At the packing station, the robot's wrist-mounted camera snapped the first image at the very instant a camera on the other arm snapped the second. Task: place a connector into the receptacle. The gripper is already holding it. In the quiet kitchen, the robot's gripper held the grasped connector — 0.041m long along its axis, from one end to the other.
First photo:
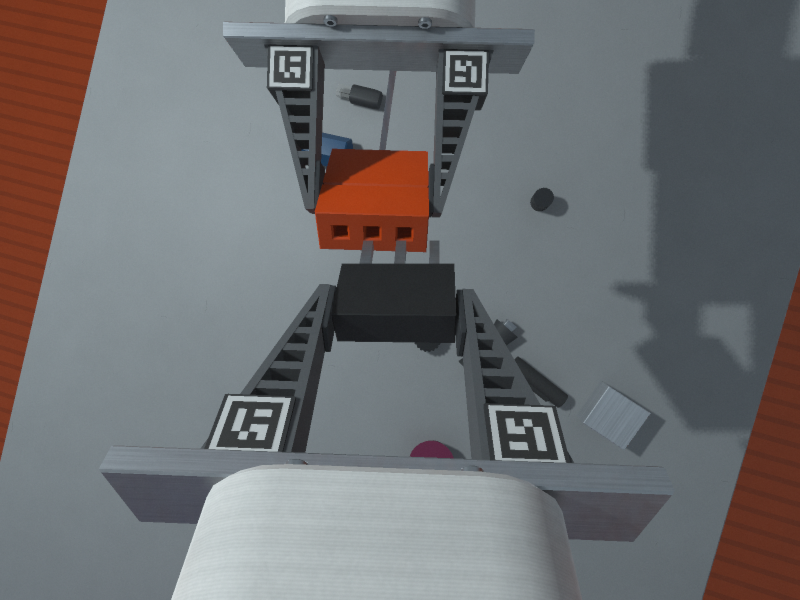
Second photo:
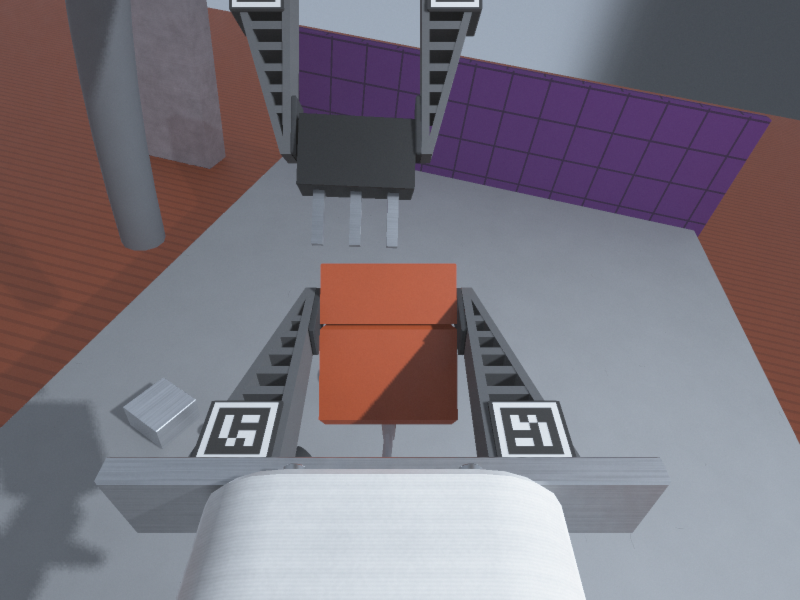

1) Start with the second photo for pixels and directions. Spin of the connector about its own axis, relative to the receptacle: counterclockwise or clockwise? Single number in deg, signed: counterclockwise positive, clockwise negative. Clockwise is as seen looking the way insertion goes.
4
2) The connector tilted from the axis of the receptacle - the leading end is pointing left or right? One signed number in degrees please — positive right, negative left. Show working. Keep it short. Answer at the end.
Leading end at (354,246)
30 mm back along its center line: (357,155)
If it were straight, that would be at (355,155)
The difference has a component of 2.3 px right
At about 3.05 px/mm, that's 2.3 / 3.05 = 0.8 mm
Its rear end leans asin(0.8 / 30) = 2° that way, so its leading end points left
Final answer: -2
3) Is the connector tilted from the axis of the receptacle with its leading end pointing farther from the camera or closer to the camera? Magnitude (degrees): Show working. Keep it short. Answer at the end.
Leading end at (354,246)
30 mm back along its center line: (357,155)
If it were straight, that would be at (355,155)
The difference has a component of 0.1 px closer to the camera
At about 1.1 px/mm, that's 0.1 / 1.1 = 0.1 mm
Its rear end leans asin(0.1 / 30) = 0° that way
Final answer: 0 deg
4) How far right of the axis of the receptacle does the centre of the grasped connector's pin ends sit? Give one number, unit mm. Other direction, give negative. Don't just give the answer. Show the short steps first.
Leading end at (354,246), receptacle at (389,266)
Gap along the axis ≈ 6.7 mm
Pushed straight in, it lands at (354,266)
Its miss has a component of 34.6 px left
Scale that way ≈ 3.1 px/mm
Offset = 34.6 / 3.1 = 11.2 mm
Final answer: -11.2
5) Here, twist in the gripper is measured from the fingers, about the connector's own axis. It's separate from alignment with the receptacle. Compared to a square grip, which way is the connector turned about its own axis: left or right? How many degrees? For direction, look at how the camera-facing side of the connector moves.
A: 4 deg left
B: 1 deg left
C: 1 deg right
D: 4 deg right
D
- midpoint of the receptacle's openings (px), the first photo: (372,233)
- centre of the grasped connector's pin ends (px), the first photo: (401,244)
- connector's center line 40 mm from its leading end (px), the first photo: (394,327)
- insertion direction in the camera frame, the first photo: [0.03, -0.71, 0.71]
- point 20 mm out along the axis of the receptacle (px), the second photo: (389,206)
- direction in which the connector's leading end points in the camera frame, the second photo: [-0.02, 1.00, -0.07]
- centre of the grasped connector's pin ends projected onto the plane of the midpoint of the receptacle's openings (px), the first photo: (402,233)
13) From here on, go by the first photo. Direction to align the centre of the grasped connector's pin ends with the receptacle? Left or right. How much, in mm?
left, 11.1 mm
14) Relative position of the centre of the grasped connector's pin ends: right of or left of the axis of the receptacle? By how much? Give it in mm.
right, 11.1 mm
